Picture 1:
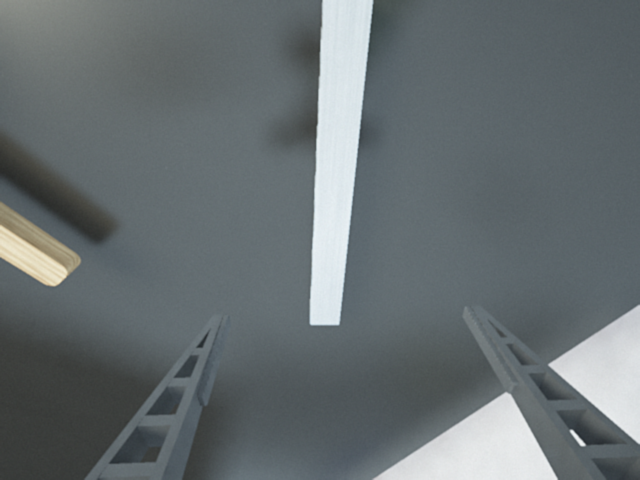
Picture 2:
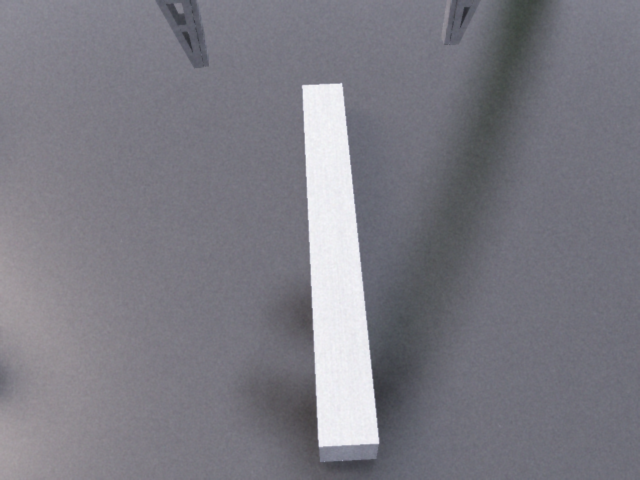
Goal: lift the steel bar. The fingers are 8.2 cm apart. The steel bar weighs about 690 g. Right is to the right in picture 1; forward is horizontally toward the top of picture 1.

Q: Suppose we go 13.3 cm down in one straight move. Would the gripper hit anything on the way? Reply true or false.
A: true
